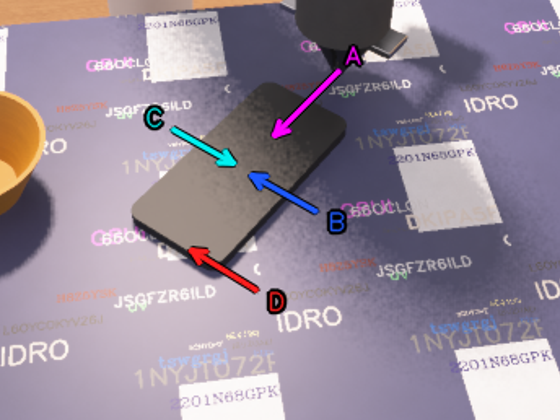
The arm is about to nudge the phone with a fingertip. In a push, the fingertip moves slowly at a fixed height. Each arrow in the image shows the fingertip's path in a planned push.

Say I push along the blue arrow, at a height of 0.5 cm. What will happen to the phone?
It slides along with almost no turn.
